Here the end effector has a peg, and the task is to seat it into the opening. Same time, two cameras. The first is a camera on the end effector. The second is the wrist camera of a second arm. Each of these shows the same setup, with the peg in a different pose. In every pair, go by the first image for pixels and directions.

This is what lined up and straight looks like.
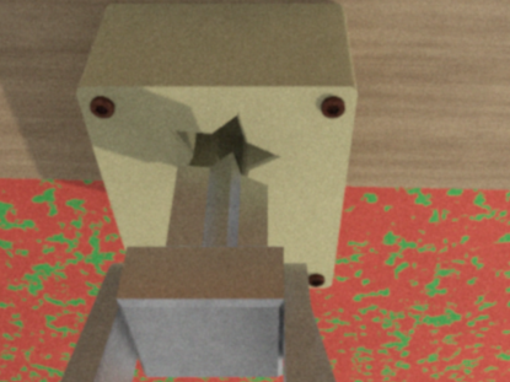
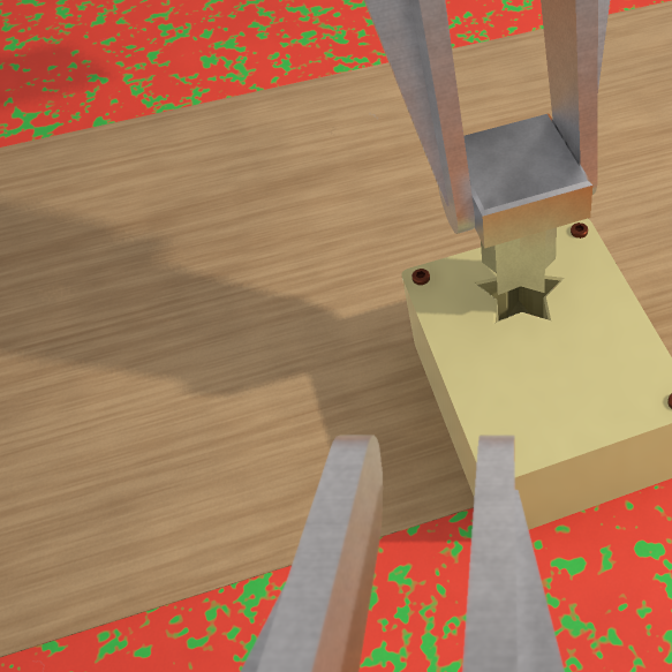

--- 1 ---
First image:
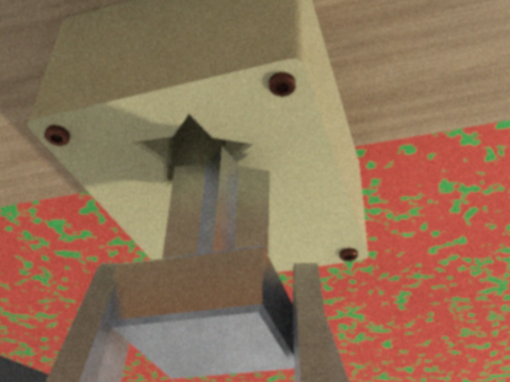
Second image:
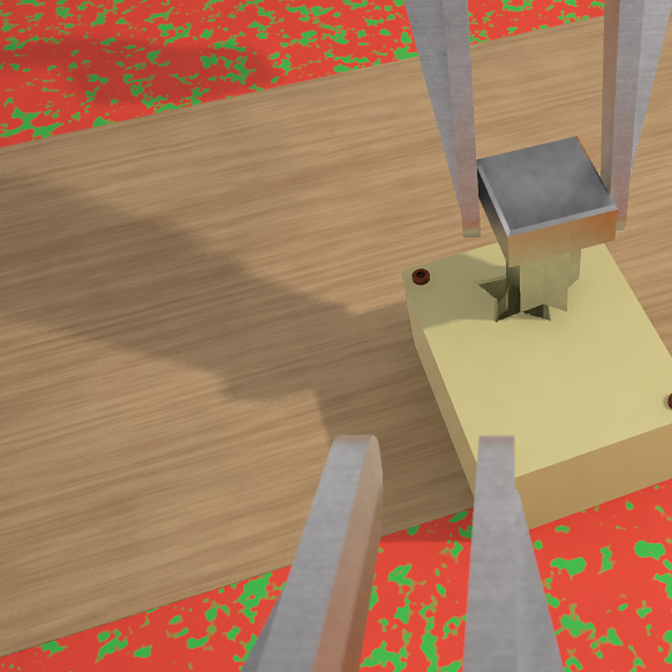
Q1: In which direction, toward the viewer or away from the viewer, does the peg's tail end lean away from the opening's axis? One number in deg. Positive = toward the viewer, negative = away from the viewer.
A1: 0
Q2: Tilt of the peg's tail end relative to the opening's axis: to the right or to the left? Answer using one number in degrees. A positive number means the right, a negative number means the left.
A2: 0

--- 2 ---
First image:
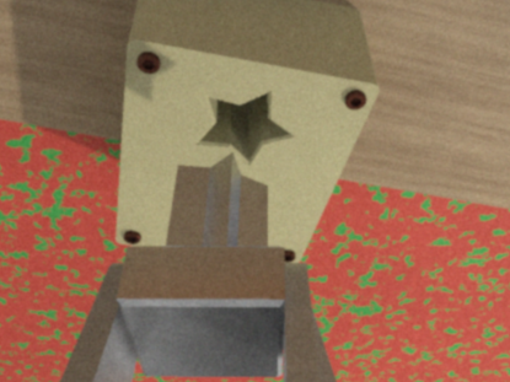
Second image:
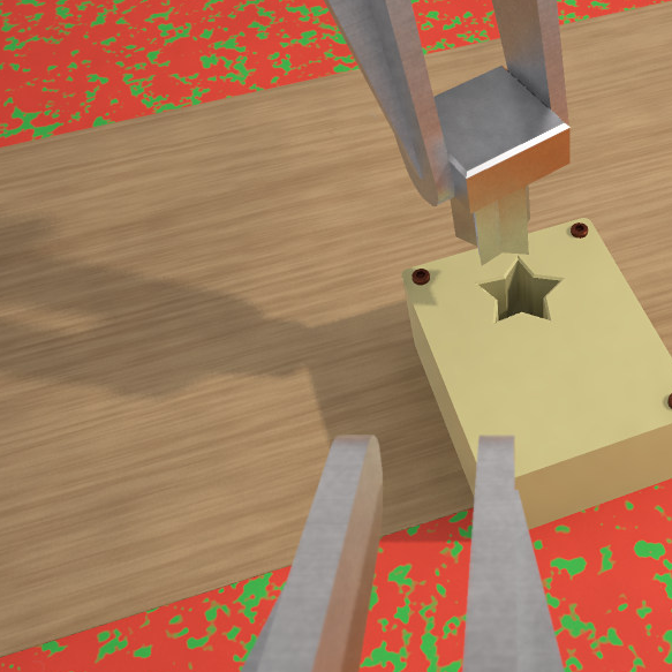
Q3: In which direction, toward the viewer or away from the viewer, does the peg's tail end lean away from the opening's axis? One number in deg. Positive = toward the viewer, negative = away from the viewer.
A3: 0
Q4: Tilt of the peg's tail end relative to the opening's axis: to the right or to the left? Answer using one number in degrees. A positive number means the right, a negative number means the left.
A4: -2

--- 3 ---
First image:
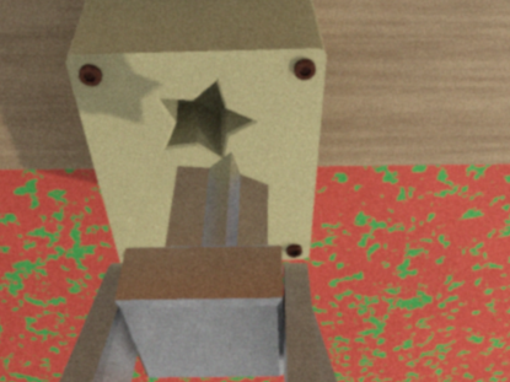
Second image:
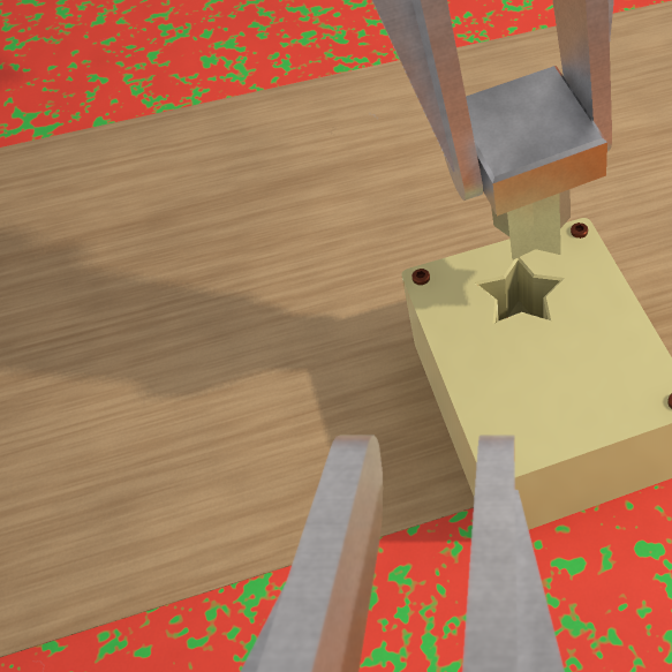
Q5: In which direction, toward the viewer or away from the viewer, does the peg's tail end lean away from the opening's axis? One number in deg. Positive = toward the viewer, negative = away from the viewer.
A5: -4
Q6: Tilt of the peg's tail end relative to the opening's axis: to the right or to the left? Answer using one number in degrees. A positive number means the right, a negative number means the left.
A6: -4

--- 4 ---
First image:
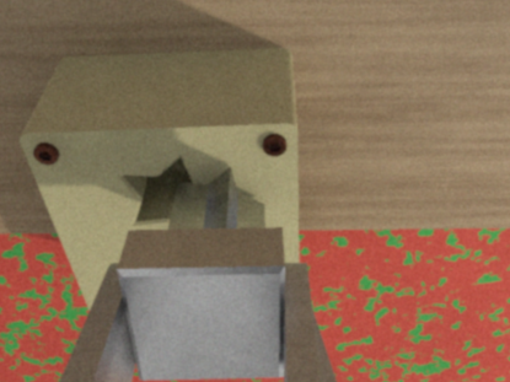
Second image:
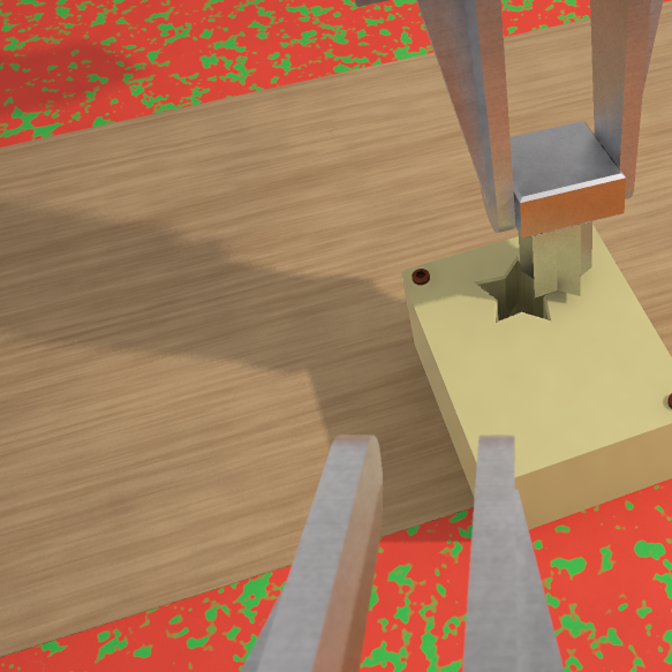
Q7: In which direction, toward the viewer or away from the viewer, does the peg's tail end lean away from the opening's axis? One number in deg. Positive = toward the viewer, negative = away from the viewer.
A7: 8
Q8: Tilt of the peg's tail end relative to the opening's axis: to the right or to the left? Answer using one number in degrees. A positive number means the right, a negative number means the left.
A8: -1

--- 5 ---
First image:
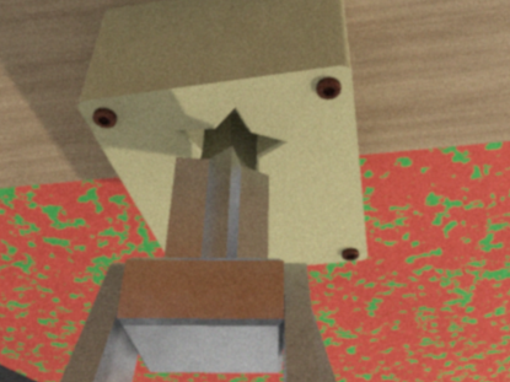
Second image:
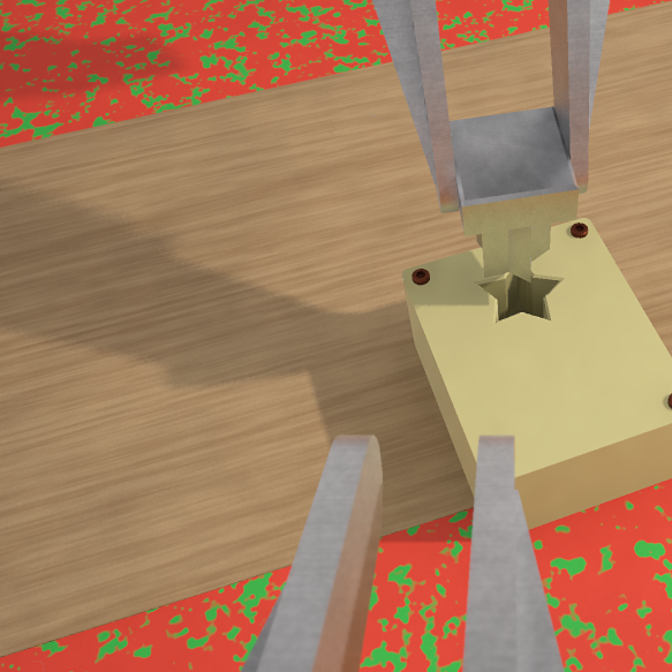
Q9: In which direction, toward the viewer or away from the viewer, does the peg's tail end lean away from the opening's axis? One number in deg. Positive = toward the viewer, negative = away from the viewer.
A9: -5
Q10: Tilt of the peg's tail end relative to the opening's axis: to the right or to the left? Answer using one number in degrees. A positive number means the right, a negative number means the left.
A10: 0
